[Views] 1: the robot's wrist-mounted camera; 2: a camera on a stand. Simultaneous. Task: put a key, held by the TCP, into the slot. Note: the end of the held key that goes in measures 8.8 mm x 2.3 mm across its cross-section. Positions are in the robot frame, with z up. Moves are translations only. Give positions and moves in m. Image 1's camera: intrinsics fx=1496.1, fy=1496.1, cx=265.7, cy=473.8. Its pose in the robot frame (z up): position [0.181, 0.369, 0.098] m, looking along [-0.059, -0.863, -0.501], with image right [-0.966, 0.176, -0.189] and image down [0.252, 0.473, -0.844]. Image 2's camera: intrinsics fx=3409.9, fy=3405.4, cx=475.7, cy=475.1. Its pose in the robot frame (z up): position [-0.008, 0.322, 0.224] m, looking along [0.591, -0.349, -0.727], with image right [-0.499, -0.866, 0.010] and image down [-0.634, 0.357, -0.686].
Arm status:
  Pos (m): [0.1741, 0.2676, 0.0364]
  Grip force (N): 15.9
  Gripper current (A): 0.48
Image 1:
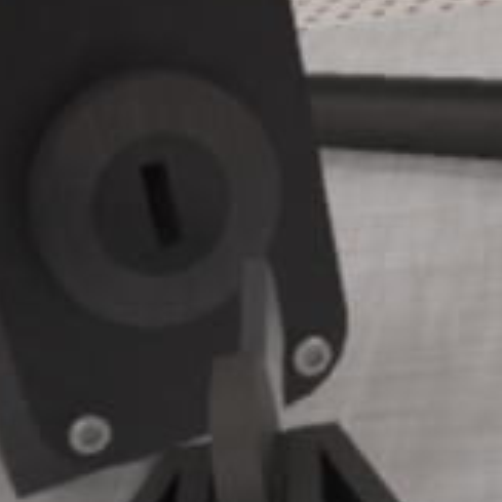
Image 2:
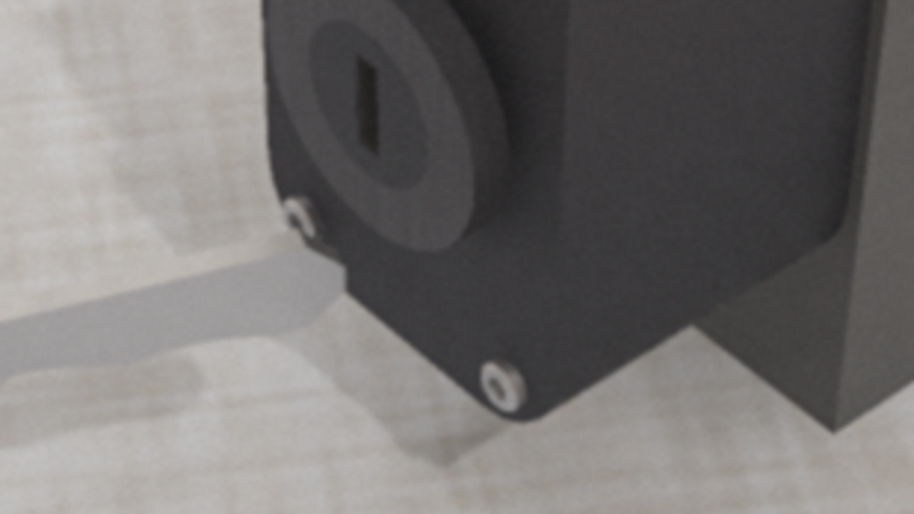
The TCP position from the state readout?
[0.1741, 0.2676, 0.0364]
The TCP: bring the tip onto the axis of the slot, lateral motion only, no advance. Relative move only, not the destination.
[0.0062, 0.0012, 0.0085]
